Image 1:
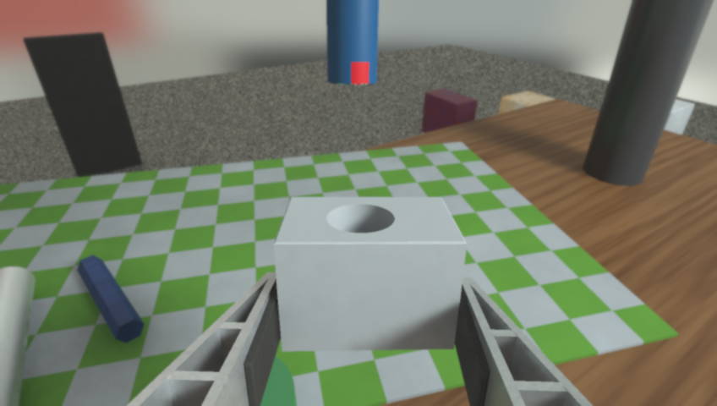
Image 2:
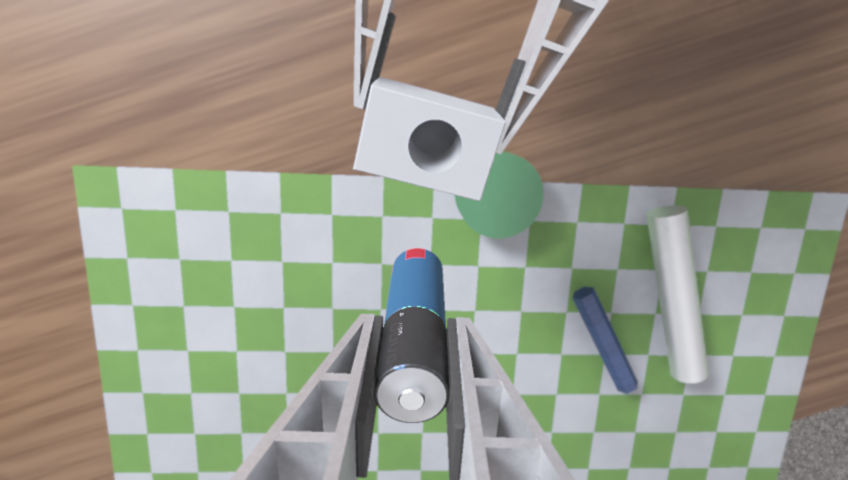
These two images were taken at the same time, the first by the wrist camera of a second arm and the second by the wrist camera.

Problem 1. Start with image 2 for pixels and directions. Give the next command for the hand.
Shift the held battery 5.9 mm to the right and 28.7 mm nearer to the camera. Then guide it straight in.
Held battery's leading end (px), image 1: (351, 82)
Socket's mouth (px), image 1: (360, 217)
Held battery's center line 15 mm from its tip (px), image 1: (352, 27)
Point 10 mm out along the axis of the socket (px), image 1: (361, 179)
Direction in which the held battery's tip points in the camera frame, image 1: [-0.02, 0.94, 0.35]
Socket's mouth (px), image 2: (435, 146)
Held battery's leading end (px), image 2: (417, 270)
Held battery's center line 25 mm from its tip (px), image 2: (415, 320)
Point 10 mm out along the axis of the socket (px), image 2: (435, 153)
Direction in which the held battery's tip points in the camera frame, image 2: [-0.01, -0.40, 0.92]
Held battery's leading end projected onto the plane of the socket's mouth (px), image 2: (418, 230)
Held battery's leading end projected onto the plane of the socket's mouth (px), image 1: (351, 178)
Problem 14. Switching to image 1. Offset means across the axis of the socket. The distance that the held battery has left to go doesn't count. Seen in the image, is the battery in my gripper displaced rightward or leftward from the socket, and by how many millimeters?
Leftward, 2.5 mm
